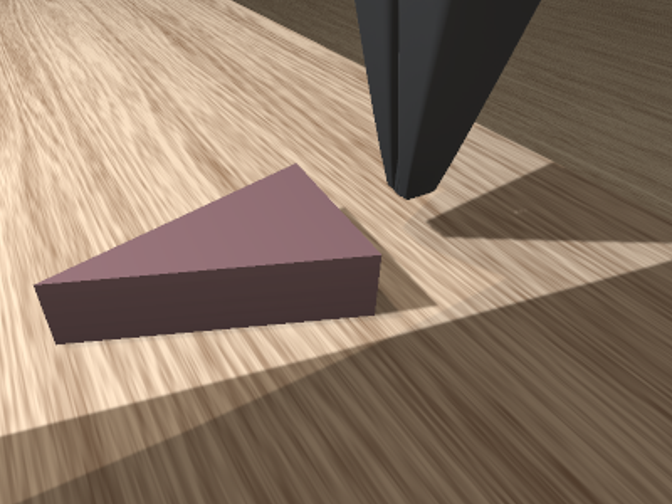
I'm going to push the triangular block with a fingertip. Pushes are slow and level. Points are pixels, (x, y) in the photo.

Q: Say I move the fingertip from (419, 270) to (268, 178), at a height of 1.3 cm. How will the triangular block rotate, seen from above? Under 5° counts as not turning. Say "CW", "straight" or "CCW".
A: CCW
